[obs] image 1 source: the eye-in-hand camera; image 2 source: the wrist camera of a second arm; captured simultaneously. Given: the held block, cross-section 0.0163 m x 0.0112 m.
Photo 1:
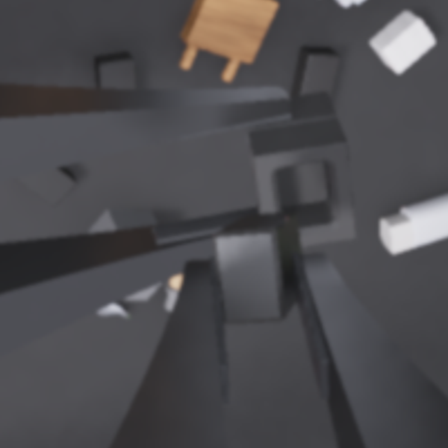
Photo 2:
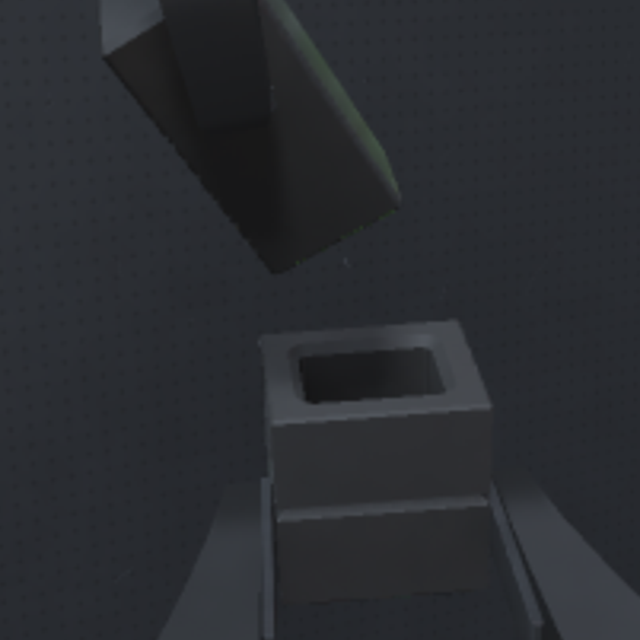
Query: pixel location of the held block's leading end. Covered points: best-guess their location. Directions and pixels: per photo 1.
(274, 251)

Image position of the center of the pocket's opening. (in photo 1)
(306, 199)

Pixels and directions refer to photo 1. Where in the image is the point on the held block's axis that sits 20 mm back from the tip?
(260, 265)

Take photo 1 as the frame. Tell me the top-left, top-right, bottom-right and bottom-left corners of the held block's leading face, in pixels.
(248, 218), (293, 214), (302, 284), (256, 287)

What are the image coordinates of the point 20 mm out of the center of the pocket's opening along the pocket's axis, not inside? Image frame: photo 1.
(320, 248)

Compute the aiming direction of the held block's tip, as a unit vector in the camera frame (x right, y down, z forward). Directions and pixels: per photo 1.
[0.27, -0.01, 0.96]

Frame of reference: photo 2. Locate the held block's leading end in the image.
(332, 216)

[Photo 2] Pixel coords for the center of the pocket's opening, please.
(369, 367)

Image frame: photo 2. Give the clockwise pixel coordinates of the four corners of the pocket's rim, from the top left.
(297, 348), (430, 338), (447, 387), (305, 398)

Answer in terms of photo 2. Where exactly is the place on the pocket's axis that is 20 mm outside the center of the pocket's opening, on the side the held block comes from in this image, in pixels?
(366, 223)

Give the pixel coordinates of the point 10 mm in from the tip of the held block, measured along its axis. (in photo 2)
(286, 153)

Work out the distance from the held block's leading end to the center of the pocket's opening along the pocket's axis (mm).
25.8

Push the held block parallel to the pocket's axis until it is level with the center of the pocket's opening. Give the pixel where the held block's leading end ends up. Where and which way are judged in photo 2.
(338, 413)

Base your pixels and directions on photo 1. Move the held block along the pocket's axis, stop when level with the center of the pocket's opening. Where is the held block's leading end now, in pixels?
(261, 187)

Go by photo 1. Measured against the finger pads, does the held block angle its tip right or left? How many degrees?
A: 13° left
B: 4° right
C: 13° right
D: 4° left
C

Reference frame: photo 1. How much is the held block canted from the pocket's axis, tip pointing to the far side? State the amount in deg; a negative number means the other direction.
30

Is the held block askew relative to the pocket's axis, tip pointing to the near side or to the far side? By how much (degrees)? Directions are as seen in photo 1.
30° to the far side

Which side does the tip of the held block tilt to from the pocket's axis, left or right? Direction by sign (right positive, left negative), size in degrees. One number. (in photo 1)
8

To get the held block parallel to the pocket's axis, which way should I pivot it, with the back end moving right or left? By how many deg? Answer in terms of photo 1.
8° right

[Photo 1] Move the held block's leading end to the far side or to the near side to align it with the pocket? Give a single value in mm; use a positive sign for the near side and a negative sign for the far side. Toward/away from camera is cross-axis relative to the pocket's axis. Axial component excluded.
-5.9

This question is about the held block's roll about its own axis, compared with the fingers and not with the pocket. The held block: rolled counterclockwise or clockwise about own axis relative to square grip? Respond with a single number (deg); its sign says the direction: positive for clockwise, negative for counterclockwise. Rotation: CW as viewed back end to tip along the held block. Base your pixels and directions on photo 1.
-3

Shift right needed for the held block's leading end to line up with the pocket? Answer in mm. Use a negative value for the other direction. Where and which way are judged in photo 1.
9.3

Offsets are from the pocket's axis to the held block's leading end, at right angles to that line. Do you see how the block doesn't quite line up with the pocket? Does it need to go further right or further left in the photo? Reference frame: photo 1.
It needs to go further right.
